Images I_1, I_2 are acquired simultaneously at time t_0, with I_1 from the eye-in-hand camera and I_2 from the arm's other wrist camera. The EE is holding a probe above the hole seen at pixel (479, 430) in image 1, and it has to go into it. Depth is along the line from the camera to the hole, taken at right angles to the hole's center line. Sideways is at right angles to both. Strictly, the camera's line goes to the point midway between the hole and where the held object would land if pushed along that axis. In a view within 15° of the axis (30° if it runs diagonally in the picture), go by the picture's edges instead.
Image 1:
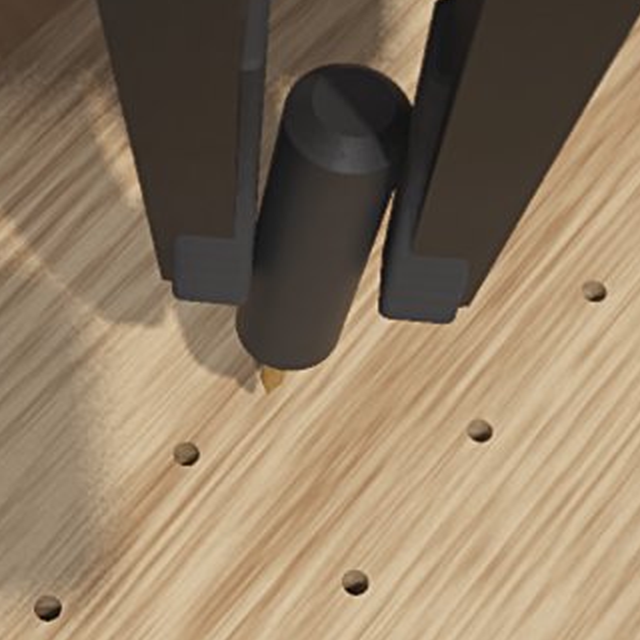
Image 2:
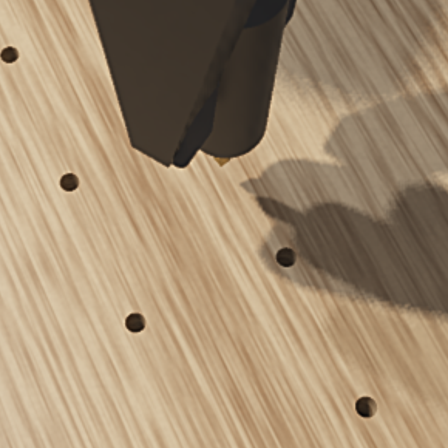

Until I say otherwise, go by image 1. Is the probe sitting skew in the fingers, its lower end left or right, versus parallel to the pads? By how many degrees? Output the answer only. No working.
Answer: 5° left
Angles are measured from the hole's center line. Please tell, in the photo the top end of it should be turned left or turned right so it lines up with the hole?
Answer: left
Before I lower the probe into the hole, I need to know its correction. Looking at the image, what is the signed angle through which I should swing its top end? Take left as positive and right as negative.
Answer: 2°
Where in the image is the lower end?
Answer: x=267, y=392
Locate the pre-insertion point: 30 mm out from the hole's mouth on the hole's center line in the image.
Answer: x=546, y=300
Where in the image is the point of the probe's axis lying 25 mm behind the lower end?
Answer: x=301, y=278
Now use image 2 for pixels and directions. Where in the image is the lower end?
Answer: x=221, y=165
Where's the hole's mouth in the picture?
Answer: x=135, y=322
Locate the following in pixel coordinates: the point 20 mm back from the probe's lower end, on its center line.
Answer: x=226, y=107
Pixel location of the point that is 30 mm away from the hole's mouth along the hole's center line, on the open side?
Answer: x=132, y=250
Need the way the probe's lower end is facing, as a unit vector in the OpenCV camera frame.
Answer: [0.08, 0.34, 0.94]
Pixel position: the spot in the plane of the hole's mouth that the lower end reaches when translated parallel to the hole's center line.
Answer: x=218, y=182
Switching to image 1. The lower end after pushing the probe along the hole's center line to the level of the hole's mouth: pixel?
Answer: x=262, y=416
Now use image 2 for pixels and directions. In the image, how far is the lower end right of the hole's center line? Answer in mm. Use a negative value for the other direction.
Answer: 10.5
